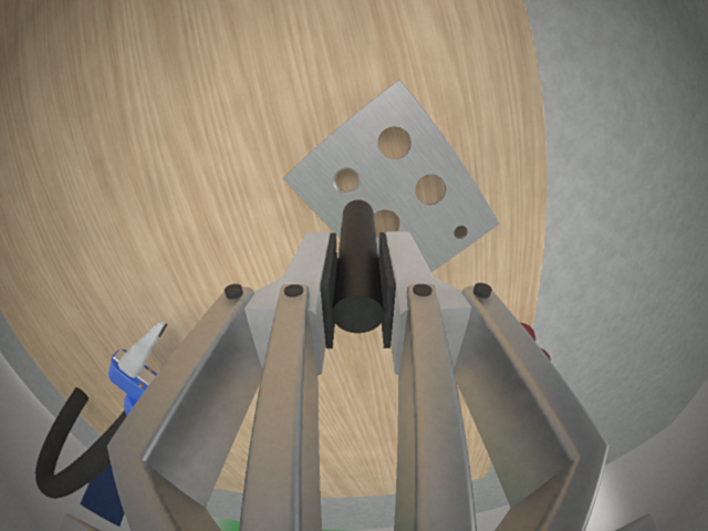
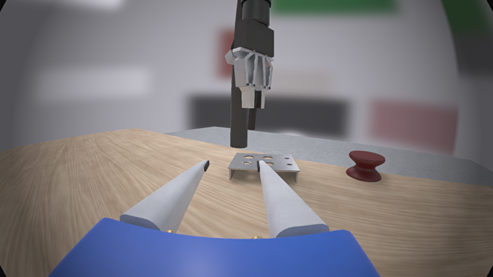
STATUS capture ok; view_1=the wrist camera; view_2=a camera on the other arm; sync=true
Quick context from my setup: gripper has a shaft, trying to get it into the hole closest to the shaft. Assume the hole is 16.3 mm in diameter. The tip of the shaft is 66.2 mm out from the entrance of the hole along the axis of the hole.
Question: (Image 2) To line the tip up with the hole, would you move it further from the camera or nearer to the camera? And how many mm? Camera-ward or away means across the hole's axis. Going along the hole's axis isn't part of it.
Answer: nearer, 4.2 mm

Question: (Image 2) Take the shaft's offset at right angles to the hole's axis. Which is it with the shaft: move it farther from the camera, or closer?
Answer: Move it closer to the camera, 4.2 mm.

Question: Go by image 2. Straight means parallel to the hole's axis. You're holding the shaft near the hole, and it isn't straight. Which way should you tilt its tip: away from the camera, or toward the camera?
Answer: toward

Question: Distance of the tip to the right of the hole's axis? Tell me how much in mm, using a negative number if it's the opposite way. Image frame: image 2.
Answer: +6.4

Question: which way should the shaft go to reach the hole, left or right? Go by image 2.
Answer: left

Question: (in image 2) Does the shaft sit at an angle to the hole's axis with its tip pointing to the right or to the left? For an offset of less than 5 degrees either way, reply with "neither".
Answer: neither

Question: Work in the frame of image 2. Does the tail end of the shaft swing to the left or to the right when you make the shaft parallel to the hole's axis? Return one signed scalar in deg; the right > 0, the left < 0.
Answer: -4

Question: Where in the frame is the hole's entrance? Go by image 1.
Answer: (346, 181)

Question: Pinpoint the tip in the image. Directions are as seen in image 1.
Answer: (358, 214)

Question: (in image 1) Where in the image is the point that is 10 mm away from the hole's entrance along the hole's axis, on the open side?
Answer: (346, 184)

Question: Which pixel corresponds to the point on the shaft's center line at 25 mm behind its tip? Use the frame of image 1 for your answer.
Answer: (358, 239)

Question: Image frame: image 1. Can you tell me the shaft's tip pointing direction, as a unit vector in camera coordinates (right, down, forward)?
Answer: [0.01, -0.56, 0.83]

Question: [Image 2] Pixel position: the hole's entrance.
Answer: (246, 162)

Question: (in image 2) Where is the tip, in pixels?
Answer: (251, 129)

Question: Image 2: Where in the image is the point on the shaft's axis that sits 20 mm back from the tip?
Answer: (252, 118)

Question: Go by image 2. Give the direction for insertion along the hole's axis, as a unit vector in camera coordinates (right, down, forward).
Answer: [-0.02, 0.98, 0.18]

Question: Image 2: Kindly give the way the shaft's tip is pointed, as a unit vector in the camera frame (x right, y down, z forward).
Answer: [-0.09, 0.96, 0.25]

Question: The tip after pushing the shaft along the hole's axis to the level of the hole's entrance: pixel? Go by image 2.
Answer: (250, 162)

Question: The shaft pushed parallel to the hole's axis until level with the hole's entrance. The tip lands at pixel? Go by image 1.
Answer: (357, 183)
